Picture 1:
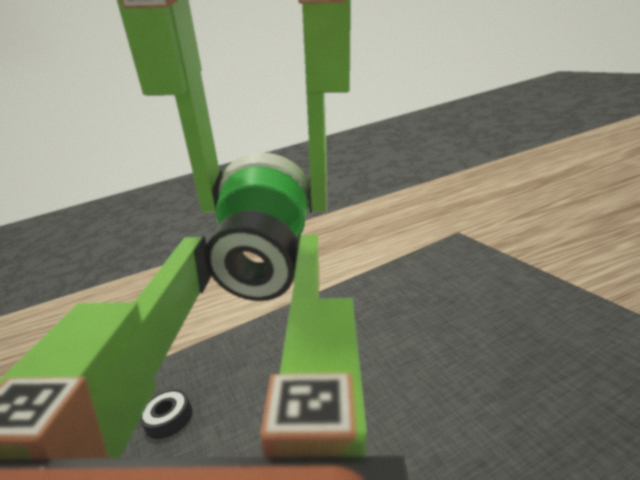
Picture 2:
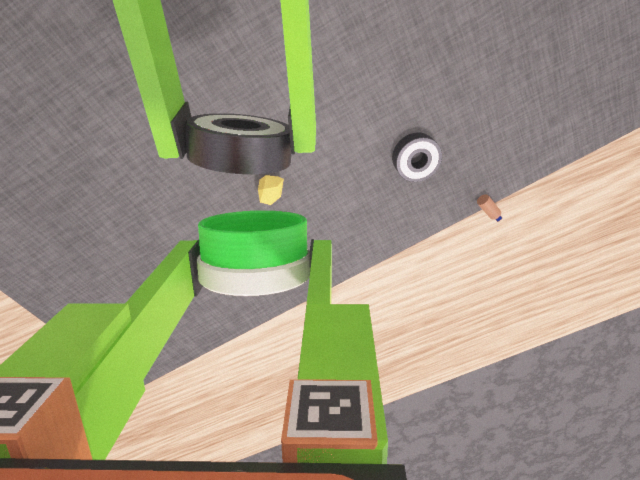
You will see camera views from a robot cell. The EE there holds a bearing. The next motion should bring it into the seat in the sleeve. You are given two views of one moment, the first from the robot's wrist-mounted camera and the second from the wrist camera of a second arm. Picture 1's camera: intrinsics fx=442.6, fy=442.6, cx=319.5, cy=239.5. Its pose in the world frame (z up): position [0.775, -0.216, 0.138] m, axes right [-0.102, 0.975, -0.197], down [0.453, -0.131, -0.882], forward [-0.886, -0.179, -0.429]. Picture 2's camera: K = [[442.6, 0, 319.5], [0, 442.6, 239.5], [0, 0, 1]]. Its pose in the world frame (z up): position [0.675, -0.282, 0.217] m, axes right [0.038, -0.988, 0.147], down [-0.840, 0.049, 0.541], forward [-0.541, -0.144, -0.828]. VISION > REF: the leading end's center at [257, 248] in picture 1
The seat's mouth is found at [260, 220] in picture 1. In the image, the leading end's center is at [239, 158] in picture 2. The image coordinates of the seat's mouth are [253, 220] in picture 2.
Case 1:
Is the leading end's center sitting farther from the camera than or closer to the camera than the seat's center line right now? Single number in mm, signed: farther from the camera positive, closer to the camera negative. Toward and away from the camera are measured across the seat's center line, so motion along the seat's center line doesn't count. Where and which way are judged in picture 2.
-6

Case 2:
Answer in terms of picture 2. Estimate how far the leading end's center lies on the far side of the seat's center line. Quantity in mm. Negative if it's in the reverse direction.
-6

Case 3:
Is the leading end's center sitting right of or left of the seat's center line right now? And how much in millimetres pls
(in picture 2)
left, 4 mm

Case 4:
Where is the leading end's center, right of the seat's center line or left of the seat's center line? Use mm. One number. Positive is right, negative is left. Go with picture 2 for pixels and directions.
-4

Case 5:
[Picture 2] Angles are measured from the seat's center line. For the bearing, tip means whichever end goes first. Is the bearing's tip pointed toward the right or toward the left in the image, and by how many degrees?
Toward the left, 5°

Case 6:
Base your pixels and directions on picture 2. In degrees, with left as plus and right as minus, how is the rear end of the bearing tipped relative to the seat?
-5°

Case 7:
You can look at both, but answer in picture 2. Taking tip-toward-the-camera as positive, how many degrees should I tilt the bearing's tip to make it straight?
12 degrees
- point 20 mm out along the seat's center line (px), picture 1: [254, 250]
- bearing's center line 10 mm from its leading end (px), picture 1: [250, 262]
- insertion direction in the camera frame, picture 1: [0.03, -0.71, 0.70]
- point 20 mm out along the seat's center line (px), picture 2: [250, 170]
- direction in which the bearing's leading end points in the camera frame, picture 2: [-0.11, 0.90, 0.43]
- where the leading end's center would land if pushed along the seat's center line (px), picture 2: [243, 223]
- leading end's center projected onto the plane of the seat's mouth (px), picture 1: [264, 210]
